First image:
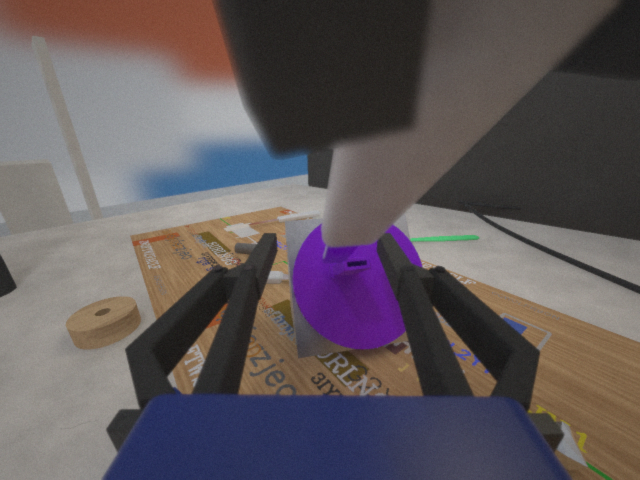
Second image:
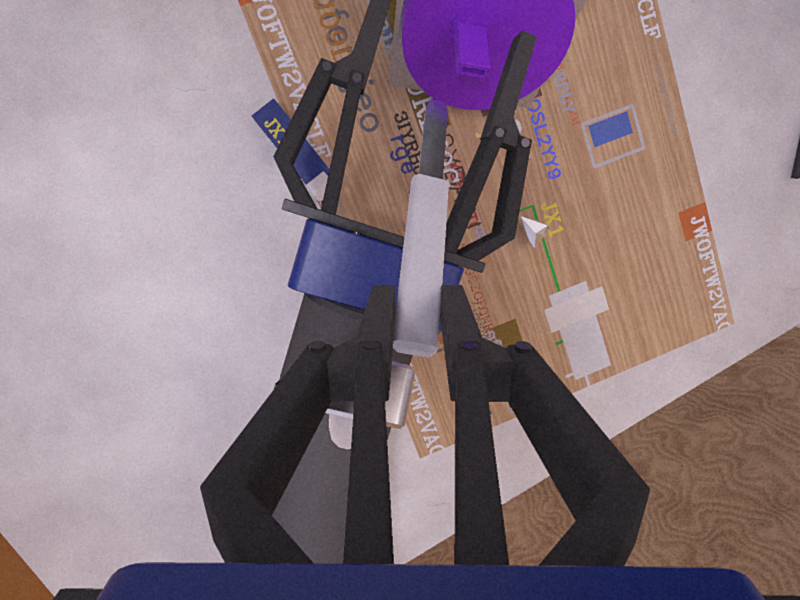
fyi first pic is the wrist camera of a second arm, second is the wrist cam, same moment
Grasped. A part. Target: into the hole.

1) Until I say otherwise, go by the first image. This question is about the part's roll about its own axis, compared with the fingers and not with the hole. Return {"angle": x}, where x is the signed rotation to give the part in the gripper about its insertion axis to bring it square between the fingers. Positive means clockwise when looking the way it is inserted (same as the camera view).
{"angle": -14}

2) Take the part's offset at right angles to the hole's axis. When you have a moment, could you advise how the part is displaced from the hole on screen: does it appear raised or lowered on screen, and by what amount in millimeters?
Lowered, 3.3 mm

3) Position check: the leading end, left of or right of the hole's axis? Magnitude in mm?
19.6 mm left

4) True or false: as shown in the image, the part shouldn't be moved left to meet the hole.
True

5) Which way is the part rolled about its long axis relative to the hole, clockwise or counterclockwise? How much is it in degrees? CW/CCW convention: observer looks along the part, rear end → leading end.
2 degrees clockwise

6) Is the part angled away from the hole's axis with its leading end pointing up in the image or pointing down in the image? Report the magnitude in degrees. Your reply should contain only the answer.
1 degree down

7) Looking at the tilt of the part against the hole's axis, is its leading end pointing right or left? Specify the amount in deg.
6 degrees right

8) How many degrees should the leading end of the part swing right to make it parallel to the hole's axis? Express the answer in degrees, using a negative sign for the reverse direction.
-6
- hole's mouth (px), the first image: (357, 263)
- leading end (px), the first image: (332, 262)
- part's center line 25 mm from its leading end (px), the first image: (338, 251)
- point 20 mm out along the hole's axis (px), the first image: (367, 258)
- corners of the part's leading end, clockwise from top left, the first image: (325, 261), (339, 260), (340, 262), (325, 263)
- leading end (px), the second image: (437, 101)
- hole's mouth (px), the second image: (473, 70)
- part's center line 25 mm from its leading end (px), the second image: (434, 136)
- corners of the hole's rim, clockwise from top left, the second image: (462, 66), (485, 70), (483, 75), (461, 71)
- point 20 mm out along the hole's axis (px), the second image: (475, 97)
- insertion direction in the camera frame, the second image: [0.01, -0.90, 0.45]
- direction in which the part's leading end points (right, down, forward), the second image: [0.09, -0.87, 0.49]
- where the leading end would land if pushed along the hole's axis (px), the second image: (436, 66)
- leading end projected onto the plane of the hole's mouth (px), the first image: (324, 268)

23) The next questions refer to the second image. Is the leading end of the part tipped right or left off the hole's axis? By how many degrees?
5 degrees right
